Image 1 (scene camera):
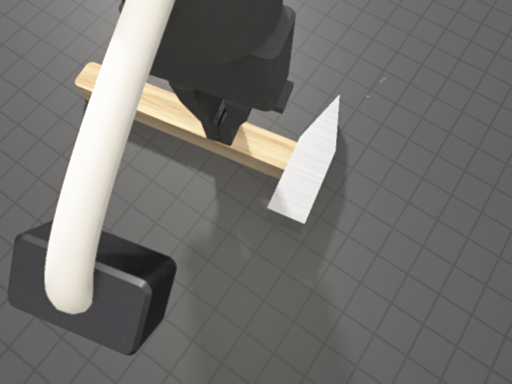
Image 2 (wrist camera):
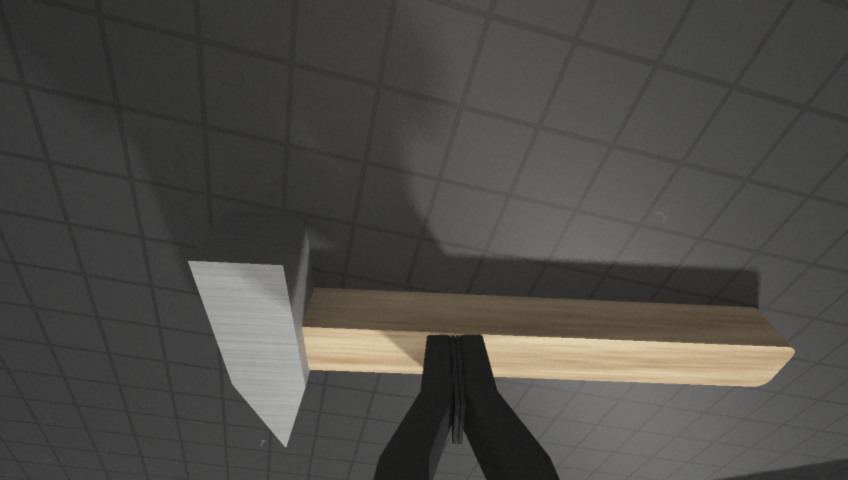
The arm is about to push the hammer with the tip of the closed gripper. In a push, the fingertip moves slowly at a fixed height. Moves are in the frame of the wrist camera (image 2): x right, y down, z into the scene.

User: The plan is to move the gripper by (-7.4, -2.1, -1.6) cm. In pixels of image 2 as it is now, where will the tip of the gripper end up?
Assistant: (224, 301)

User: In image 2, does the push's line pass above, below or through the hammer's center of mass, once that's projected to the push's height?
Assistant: Above it

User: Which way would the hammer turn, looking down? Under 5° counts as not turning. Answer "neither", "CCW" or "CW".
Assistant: CCW

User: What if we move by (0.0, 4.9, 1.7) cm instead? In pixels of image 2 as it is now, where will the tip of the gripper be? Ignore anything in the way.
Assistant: (450, 466)

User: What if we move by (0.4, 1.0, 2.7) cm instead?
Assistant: (459, 361)

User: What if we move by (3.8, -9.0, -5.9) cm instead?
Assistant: (652, 8)

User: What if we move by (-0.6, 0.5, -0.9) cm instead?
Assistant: (438, 376)
